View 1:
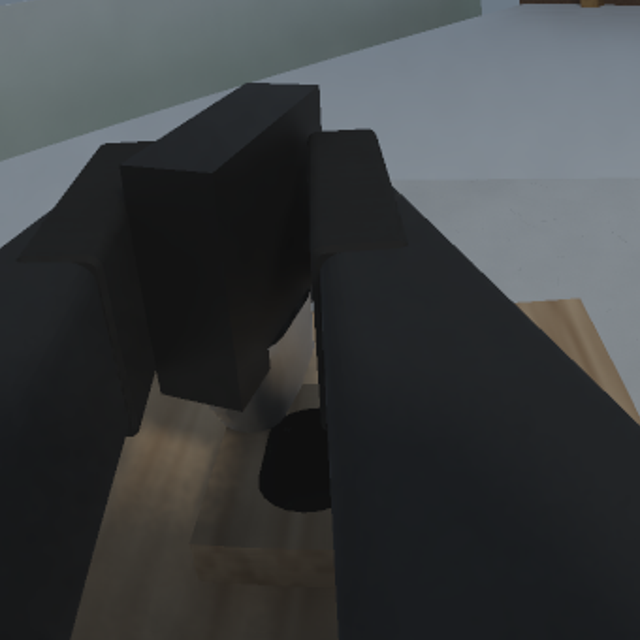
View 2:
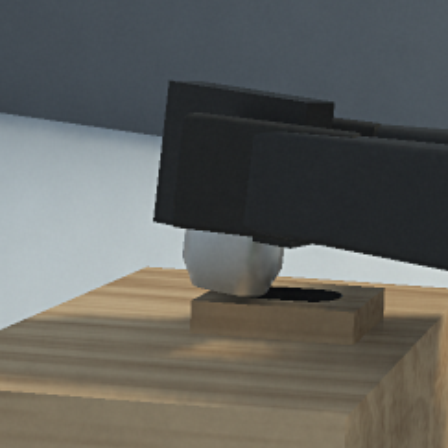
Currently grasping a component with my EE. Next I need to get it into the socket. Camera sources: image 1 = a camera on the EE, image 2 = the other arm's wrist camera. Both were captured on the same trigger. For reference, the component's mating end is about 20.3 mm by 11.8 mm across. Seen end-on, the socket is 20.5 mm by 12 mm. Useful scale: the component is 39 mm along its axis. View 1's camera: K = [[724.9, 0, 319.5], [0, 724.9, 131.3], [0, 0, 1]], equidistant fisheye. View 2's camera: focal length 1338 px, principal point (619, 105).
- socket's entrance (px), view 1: (312, 455)
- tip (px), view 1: (262, 396)
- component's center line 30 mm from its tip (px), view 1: (239, 193)
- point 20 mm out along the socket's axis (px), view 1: (298, 316)
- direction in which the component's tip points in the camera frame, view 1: [0.05, 0.95, 0.32]
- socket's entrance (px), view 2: (291, 293)
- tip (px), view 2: (229, 288)
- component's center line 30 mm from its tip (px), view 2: (246, 137)
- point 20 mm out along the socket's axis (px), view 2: (295, 195)
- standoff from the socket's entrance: 2.0 mm
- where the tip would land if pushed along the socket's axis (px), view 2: (228, 298)
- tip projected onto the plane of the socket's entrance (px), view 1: (263, 408)
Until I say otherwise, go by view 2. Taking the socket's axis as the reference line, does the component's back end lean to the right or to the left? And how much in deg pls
right, 4°
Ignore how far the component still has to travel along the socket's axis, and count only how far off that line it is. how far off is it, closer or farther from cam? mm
closer, 3.9 mm
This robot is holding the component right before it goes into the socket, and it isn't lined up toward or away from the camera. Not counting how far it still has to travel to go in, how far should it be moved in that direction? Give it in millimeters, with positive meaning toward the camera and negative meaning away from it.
-3.9 mm
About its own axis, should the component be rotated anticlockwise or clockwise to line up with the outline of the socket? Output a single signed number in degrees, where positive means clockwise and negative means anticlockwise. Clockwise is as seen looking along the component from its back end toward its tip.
-14
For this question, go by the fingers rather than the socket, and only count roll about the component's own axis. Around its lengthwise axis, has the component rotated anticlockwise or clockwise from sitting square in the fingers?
clockwise
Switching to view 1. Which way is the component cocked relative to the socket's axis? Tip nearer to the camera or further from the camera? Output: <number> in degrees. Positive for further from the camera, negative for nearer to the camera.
4
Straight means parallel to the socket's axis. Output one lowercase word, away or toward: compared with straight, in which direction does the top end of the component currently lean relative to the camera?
toward
